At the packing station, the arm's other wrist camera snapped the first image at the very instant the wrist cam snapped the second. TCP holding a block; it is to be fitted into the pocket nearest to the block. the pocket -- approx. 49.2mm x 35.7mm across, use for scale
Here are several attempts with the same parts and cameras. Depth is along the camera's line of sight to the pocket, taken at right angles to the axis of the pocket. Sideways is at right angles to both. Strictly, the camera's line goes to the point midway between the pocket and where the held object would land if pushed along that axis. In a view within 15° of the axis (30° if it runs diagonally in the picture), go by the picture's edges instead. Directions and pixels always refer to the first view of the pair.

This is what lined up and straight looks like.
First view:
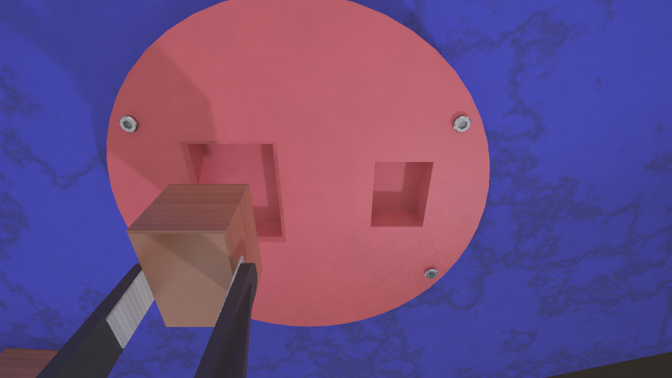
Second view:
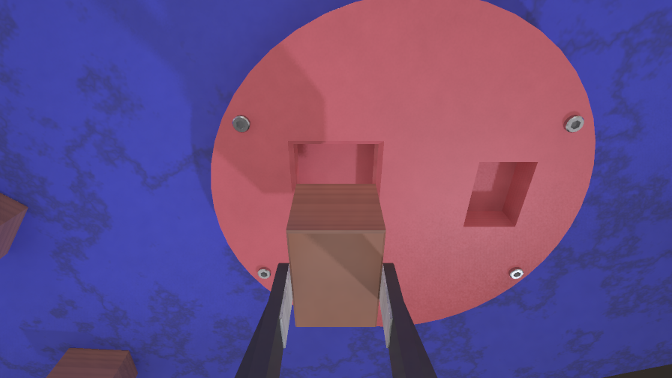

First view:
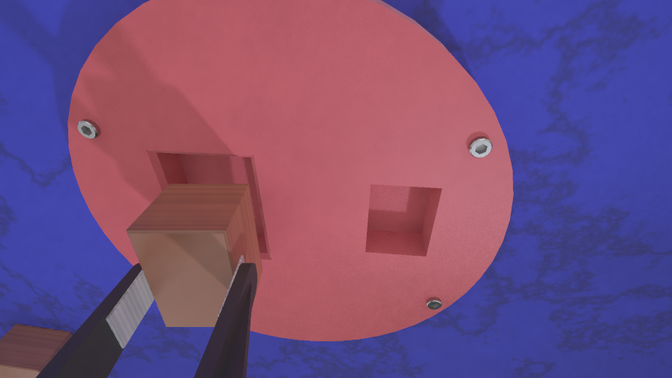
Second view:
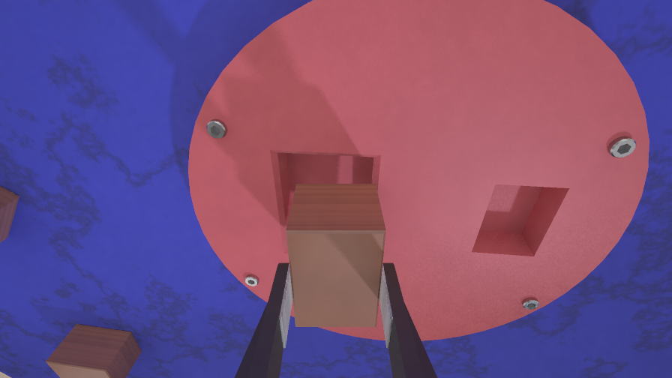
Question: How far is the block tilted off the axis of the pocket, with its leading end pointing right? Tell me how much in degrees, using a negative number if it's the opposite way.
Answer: -2
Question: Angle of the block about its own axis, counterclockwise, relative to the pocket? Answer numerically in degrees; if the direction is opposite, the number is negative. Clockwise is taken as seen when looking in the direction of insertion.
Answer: 0
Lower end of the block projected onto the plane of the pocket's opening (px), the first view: [228, 216]
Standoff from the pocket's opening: 7.9 mm

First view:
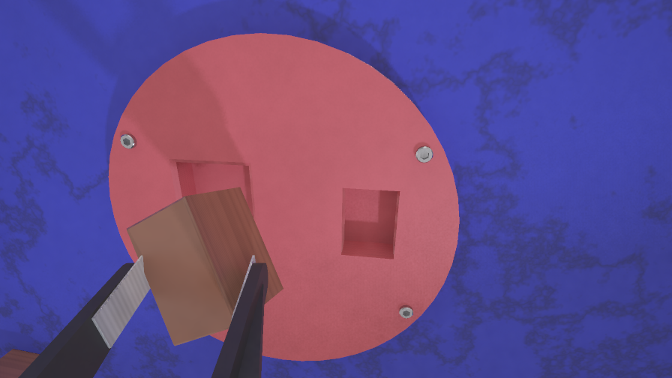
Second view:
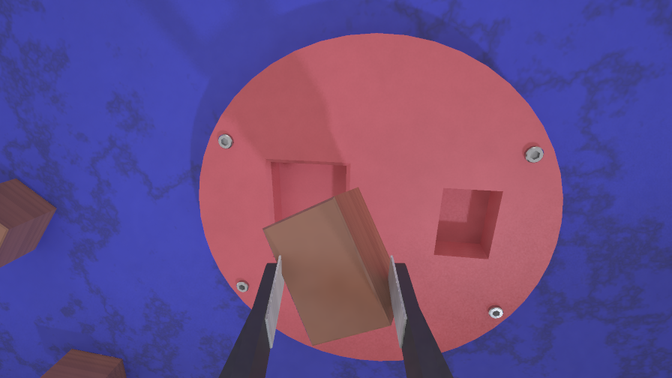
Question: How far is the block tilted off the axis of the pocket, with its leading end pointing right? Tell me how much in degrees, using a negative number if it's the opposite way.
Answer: 18
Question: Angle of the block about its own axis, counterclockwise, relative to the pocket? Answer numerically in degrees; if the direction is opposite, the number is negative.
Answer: 29
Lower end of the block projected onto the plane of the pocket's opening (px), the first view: [261, 216]
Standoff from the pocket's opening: 28.8 mm
